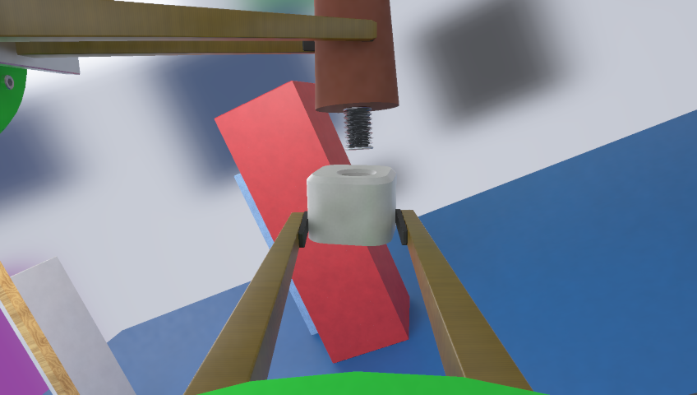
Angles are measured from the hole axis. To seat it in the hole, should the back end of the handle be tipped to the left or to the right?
right

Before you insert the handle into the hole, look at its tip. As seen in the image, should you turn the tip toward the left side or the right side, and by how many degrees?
The left side, 3 degrees

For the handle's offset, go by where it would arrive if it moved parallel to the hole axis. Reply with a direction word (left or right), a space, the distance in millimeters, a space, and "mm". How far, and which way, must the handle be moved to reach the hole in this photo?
left 1 mm

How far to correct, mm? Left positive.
1 mm

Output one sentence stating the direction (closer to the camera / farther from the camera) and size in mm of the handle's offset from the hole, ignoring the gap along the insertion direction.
The handle is 3 mm farther from the camera.

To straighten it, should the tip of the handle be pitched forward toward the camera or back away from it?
The tip should be pitched back away from the camera.

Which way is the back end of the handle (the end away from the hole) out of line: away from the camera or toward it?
Away from the camera
